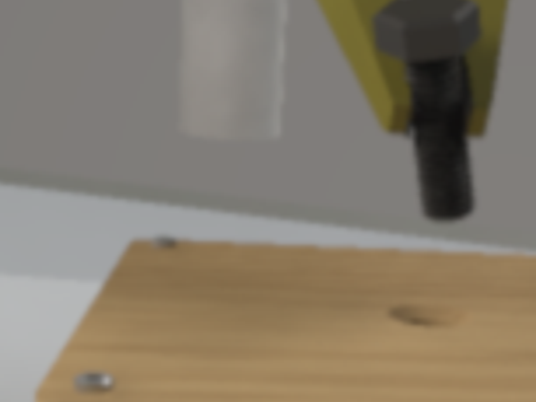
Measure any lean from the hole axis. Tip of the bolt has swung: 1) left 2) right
2
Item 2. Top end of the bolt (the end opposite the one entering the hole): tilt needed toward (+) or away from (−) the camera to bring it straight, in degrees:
-19.0°
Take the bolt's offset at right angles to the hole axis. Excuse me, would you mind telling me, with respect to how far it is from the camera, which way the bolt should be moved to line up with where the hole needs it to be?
Nearer the camera
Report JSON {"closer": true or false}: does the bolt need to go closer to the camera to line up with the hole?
{"closer": true}
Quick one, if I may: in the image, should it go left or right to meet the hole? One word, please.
left
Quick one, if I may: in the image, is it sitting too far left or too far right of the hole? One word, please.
right
